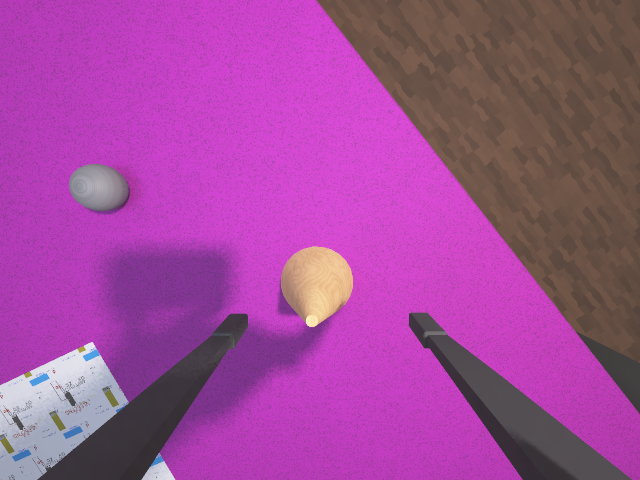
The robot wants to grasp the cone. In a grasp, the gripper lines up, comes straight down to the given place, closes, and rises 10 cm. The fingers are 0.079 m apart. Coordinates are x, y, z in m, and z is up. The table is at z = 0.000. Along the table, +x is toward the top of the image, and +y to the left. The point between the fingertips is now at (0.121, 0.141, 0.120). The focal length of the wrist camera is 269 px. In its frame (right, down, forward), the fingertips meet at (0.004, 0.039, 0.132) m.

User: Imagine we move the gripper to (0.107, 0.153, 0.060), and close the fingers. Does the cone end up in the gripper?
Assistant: Yes.

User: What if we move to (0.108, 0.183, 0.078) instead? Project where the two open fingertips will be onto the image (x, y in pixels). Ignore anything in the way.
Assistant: (204, 311) and (323, 310)

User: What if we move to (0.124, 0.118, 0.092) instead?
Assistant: (300, 294) and (433, 293)
